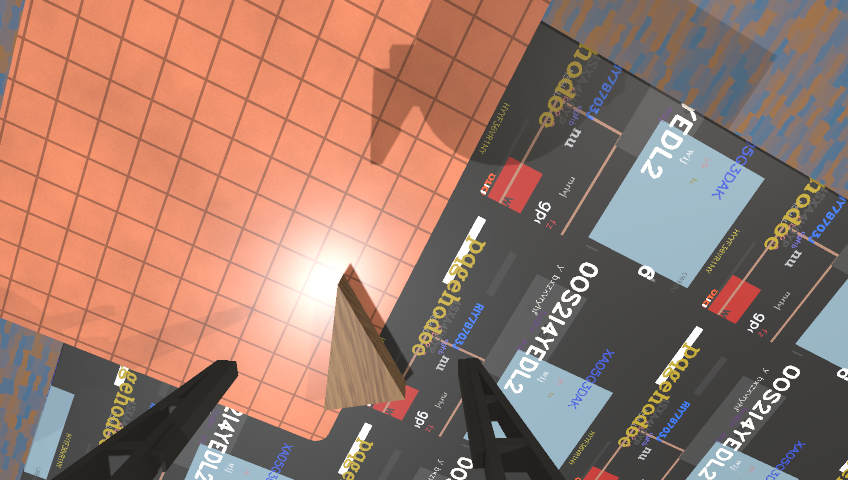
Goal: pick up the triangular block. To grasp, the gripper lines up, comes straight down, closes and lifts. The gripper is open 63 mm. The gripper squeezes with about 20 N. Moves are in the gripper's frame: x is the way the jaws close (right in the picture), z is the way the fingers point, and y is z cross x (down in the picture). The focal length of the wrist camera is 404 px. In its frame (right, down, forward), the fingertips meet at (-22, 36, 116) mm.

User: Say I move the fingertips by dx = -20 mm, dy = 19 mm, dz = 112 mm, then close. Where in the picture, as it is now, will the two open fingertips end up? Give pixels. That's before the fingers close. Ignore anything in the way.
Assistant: (293, 287) and (404, 286)

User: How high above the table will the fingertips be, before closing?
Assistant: 8 mm

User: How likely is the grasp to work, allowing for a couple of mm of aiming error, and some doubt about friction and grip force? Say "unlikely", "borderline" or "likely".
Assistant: likely

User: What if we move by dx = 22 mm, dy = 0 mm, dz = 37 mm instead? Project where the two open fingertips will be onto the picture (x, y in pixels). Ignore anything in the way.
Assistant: (338, 312) and (506, 311)

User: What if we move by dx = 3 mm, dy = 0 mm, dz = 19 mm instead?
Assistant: (272, 335) and (461, 334)

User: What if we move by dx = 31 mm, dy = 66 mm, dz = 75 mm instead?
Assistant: (379, 400) and (503, 398)

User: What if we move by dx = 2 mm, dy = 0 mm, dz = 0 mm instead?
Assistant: (245, 367) and (465, 365)
